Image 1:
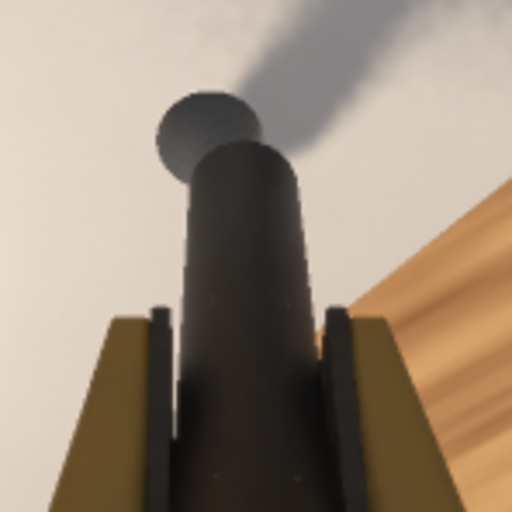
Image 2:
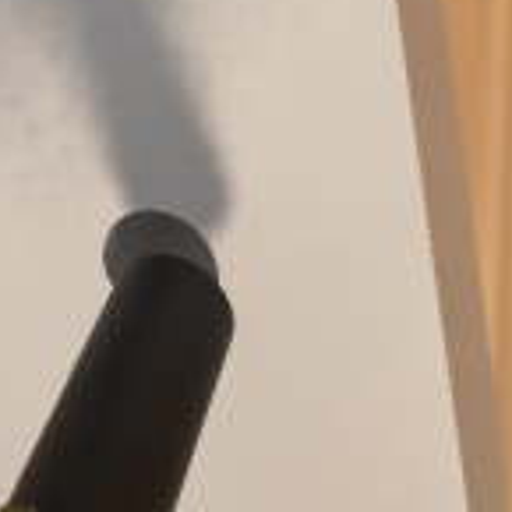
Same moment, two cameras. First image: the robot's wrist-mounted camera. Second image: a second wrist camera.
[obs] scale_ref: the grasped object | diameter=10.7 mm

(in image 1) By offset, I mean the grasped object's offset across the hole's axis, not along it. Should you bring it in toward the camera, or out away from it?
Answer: In toward the camera
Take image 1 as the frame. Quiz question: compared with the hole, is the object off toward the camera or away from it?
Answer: Away from it
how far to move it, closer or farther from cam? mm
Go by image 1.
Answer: closer, 1.9 mm
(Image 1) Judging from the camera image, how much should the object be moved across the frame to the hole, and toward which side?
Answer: 3.1 mm toward the left
